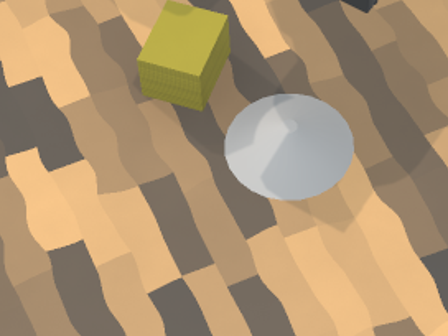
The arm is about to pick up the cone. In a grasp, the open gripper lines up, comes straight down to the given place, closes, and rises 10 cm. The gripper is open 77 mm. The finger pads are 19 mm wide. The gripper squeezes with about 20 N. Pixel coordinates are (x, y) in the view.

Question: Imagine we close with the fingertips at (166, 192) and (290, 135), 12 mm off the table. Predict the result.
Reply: A finger hits the cone on the way in.
